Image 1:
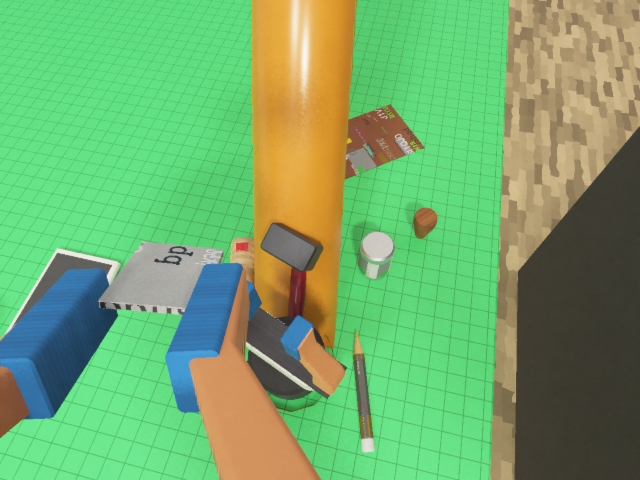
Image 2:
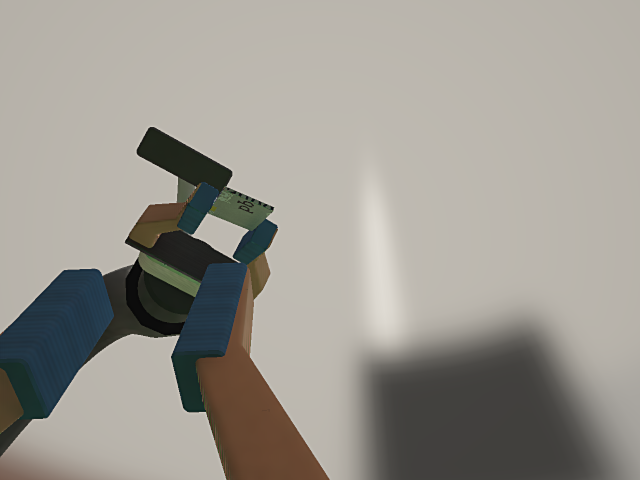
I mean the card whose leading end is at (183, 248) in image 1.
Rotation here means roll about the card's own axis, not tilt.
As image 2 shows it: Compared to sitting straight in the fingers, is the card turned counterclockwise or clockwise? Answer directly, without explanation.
Counterclockwise
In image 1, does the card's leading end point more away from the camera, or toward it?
Away
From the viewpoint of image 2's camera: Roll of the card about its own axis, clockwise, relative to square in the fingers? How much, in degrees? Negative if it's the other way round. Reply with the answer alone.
-9
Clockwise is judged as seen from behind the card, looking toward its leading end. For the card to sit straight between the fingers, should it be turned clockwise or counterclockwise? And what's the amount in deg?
Counterclockwise, 9°
